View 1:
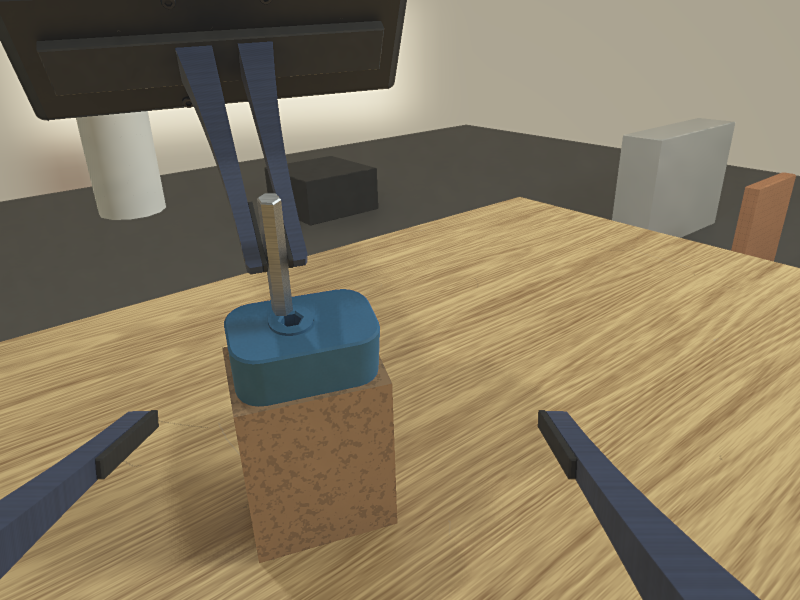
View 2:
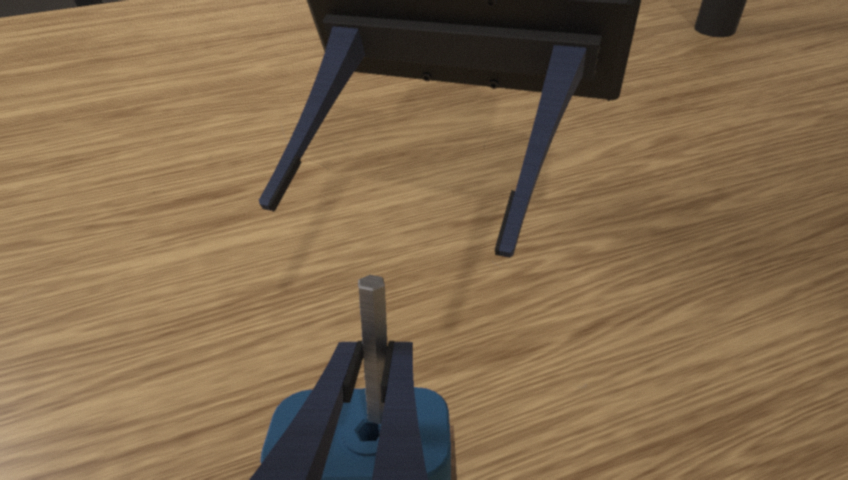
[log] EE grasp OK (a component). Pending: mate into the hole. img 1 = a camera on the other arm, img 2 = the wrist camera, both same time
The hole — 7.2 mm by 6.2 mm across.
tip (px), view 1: [282, 310]
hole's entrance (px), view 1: [290, 318]
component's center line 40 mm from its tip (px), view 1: [269, 205]
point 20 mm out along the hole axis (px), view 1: [286, 269]
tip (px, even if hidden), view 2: [378, 415]
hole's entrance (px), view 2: [370, 429]
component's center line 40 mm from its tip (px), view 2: [371, 290]
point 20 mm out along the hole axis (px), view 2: [363, 375]
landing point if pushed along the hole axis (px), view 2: [379, 427]
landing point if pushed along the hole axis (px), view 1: [283, 321]
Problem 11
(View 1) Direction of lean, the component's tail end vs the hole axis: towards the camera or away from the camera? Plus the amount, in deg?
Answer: towards, 2°
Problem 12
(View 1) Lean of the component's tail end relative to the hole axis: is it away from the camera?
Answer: no
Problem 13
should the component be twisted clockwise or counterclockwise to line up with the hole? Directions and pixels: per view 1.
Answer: counterclockwise
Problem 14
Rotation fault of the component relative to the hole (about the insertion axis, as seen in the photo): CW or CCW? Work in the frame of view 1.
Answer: CW
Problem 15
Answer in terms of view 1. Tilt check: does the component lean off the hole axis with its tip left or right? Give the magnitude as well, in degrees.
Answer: right, 1°
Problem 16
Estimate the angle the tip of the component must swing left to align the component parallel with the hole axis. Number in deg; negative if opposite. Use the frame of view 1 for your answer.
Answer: +1
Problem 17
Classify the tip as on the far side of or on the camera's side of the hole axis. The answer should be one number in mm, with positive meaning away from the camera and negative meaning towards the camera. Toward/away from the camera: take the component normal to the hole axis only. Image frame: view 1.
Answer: -1.1
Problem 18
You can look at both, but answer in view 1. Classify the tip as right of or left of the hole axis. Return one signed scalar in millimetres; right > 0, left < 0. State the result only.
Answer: -2.5
